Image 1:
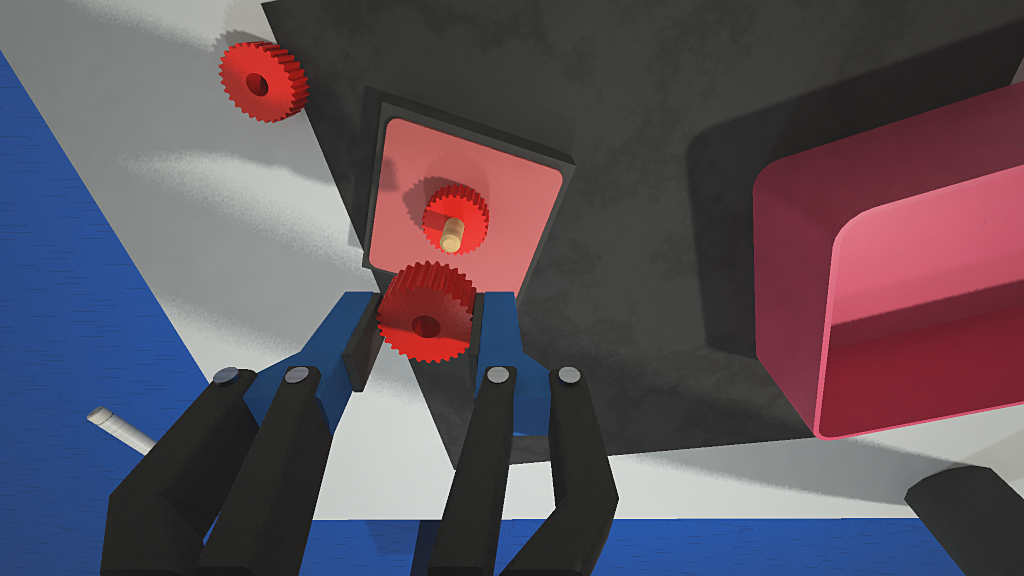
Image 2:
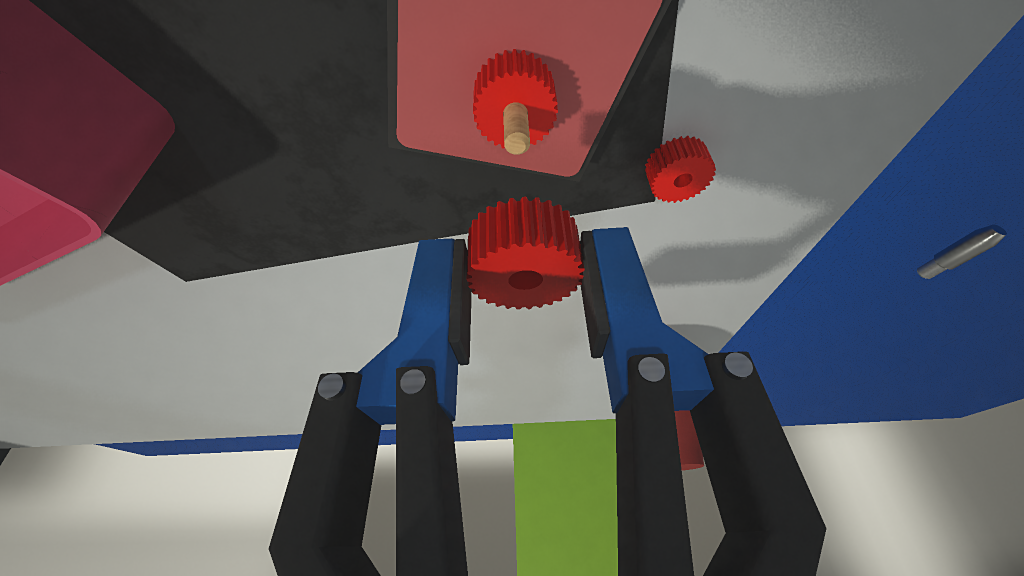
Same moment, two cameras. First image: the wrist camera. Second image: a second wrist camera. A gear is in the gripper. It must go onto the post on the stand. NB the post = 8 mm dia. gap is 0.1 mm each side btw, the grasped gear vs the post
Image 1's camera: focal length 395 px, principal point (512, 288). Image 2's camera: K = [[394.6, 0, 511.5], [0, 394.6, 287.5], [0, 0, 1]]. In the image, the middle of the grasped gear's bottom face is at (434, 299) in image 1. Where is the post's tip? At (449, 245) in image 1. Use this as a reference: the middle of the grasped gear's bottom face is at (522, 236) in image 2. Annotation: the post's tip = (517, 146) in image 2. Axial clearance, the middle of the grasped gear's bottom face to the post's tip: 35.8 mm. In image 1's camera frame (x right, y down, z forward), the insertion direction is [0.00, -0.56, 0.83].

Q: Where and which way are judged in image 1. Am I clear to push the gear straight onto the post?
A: Yes. It's lined up and straight, so push it straight on.
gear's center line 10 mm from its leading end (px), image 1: (428, 319)
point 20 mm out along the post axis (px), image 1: (441, 272)
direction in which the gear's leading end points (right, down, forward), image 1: [0.01, -0.55, 0.83]
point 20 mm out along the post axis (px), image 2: (520, 193)
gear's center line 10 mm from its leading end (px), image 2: (524, 268)
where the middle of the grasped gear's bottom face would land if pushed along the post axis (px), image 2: (517, 146)
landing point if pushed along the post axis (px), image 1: (449, 245)
